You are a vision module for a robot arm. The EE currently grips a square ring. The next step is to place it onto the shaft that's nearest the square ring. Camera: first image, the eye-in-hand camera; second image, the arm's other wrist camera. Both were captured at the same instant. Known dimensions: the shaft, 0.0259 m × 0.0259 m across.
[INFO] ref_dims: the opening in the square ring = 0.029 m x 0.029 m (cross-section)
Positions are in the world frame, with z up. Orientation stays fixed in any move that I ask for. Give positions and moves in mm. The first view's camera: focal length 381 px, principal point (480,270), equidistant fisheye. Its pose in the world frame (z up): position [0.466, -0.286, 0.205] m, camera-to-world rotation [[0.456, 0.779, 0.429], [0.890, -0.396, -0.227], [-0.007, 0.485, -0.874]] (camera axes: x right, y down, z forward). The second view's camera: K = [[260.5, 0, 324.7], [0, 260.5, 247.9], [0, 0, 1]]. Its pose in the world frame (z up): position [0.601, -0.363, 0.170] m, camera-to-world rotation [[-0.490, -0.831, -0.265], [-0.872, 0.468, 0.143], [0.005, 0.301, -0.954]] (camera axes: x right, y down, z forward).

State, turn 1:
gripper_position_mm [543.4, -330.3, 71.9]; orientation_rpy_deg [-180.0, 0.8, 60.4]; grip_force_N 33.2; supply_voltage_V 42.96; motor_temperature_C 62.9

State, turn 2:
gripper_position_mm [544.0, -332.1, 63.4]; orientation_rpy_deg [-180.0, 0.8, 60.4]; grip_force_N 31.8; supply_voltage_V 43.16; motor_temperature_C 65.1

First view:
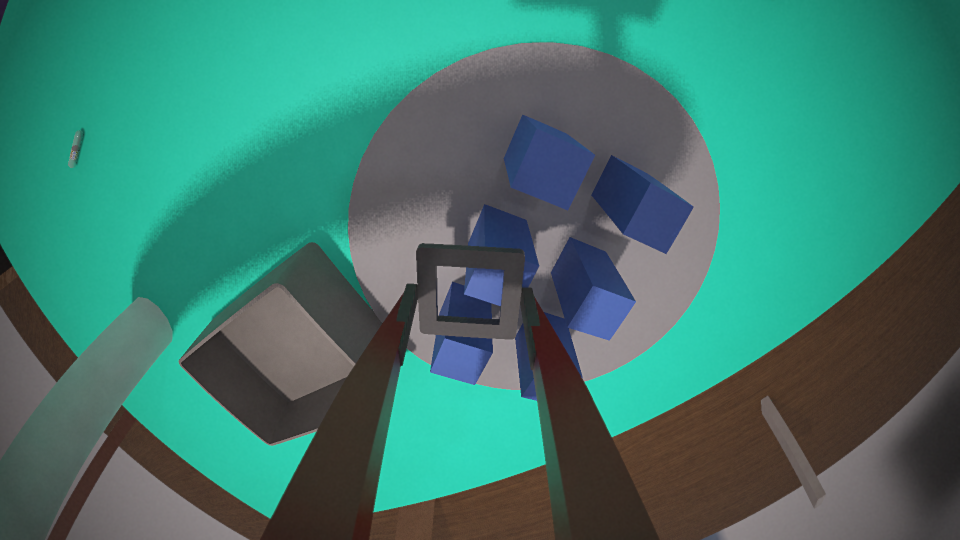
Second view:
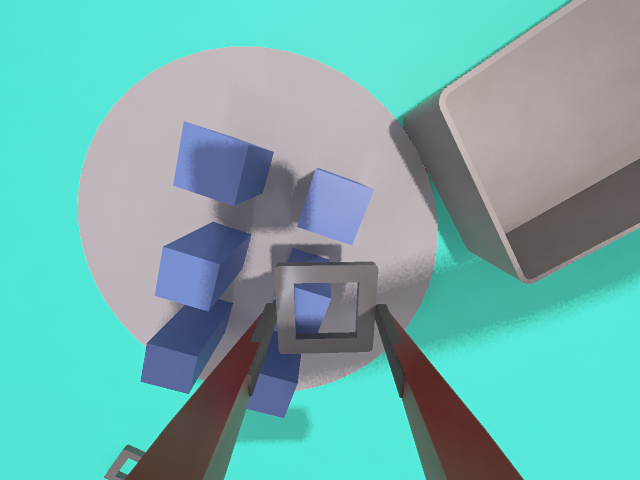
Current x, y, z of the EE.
[544.0, -332.1, 63.4]
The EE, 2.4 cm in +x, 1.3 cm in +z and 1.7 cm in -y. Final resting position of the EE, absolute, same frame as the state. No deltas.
[568.0, -349.1, 76.4]
